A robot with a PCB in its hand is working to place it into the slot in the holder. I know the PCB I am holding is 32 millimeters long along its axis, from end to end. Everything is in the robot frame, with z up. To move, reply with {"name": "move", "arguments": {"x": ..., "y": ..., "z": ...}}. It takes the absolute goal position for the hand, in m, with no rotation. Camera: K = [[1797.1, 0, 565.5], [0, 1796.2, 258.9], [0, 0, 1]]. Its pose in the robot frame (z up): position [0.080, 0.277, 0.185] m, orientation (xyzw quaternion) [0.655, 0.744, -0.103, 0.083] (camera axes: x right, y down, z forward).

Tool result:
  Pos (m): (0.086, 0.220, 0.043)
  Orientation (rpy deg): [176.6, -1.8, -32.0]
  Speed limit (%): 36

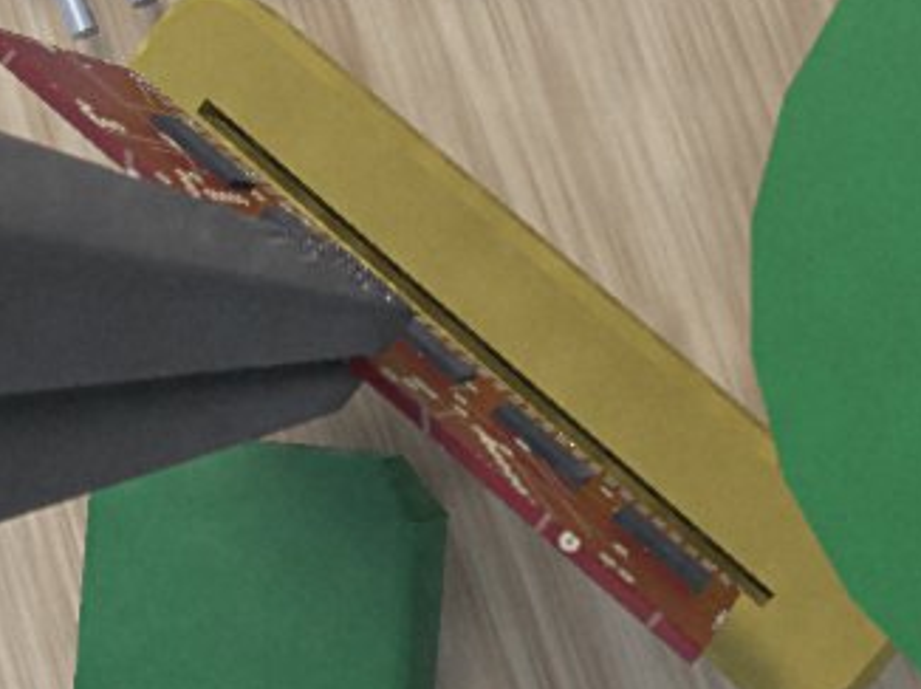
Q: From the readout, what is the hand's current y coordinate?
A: 0.220 m
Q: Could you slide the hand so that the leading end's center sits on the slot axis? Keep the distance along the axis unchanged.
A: {"name": "move", "arguments": {"x": 0.087, "y": 0.222, "z": 0.043}}
